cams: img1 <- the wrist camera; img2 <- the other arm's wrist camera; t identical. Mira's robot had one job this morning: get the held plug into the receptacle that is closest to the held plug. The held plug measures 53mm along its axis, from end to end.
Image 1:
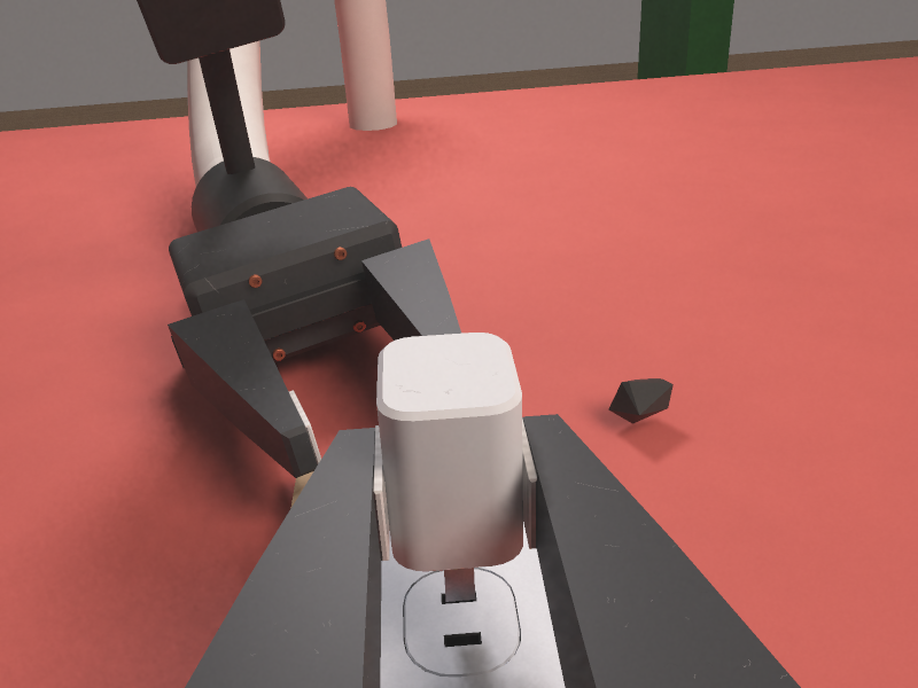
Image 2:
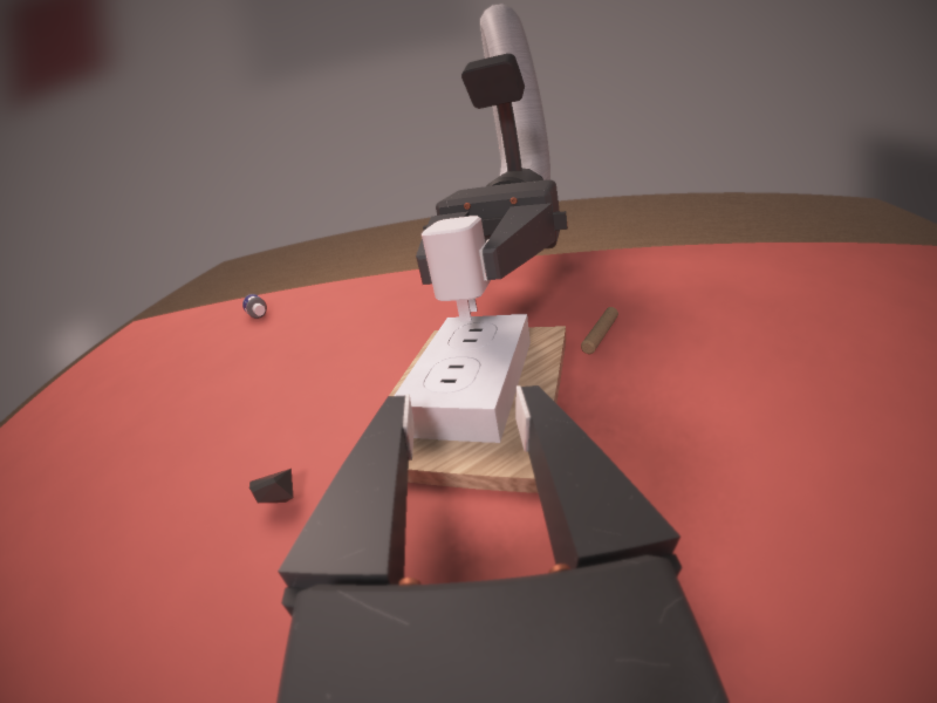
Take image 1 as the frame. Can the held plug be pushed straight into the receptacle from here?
Yes. It's lined up and straight, so guide it straight in.

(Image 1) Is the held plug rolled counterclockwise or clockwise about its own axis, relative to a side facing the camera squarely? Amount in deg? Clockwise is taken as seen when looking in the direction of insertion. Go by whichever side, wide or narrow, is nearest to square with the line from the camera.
2° counterclockwise
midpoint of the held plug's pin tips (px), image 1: (458, 578)
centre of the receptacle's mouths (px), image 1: (460, 617)
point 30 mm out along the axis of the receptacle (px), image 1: (454, 514)
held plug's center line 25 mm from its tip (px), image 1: (453, 487)
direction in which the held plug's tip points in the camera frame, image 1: [0.04, 0.88, 0.47]
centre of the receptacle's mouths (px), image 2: (472, 335)
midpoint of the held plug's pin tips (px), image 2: (469, 316)
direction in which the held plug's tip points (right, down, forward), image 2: [0.17, 0.86, 0.47]
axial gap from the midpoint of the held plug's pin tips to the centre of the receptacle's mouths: 12.0 mm
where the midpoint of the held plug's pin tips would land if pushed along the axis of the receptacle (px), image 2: (472, 335)
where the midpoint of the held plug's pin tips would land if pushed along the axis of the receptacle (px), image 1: (460, 617)
